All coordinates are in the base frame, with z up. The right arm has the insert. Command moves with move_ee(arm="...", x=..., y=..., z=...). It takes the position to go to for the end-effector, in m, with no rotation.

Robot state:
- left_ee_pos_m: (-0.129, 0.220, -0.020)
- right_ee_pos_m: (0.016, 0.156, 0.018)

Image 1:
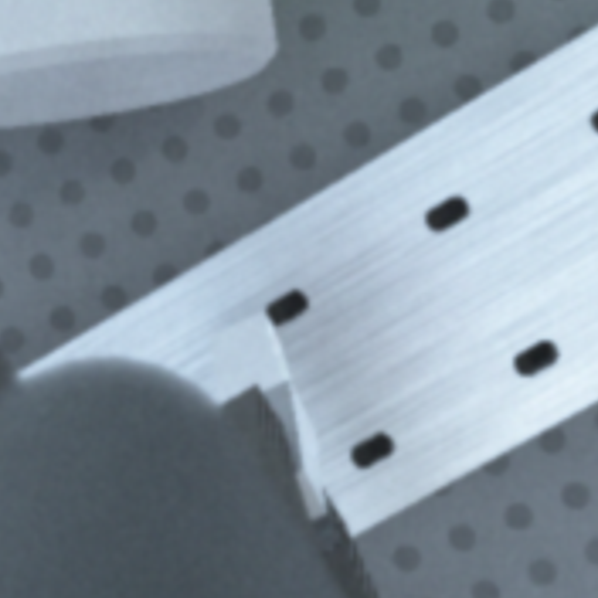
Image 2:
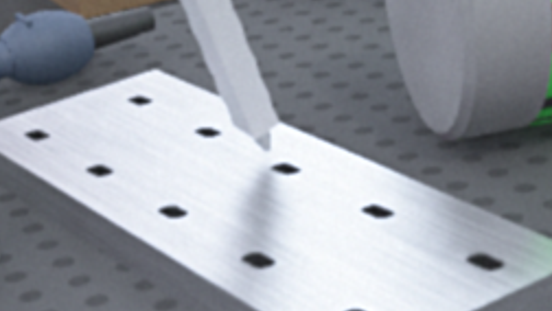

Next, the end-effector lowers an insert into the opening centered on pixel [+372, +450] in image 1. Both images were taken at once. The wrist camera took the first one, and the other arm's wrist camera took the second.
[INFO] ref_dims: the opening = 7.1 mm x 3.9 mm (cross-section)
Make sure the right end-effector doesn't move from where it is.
move_ee(arm="right", x=0.016, y=0.156, z=0.018)
